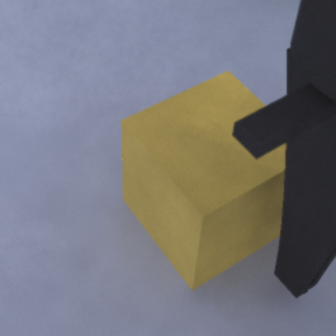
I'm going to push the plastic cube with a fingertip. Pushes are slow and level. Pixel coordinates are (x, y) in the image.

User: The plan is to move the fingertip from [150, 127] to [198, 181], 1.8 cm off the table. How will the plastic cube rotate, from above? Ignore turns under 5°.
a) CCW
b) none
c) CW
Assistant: b
